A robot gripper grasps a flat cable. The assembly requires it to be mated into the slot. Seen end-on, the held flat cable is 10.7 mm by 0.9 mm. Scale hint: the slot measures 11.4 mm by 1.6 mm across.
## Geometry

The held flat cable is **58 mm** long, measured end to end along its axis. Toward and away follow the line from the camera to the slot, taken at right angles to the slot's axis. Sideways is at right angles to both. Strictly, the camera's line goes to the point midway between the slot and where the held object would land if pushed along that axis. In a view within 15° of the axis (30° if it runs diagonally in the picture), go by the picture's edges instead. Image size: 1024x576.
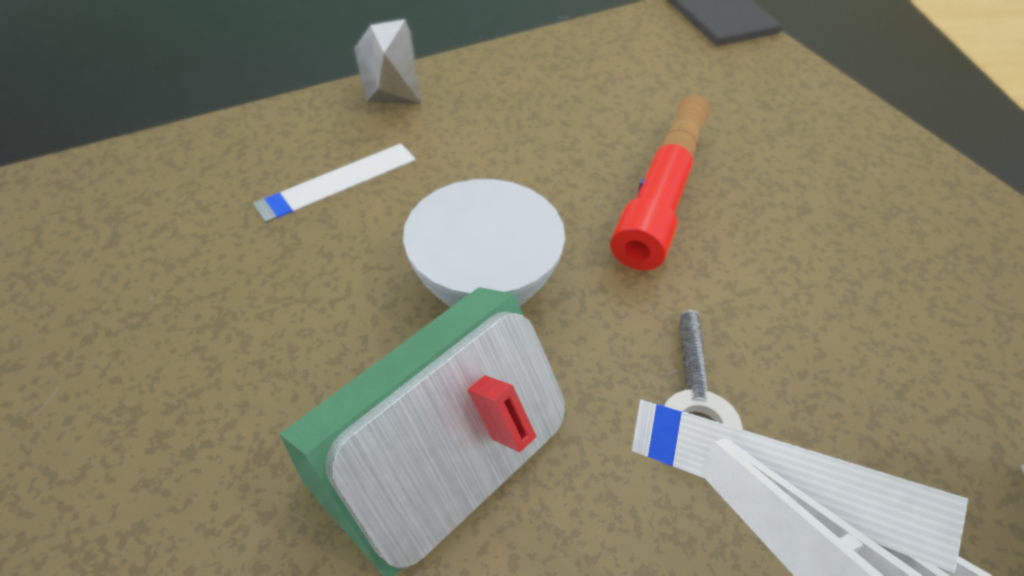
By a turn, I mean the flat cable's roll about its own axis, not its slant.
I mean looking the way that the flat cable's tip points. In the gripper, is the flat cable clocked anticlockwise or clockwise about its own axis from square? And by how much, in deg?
6.1° clockwise
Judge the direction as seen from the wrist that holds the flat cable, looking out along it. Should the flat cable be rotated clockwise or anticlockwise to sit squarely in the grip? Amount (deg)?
6.1° anticlockwise
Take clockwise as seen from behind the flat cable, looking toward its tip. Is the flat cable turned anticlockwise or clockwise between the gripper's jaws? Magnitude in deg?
6.1° clockwise
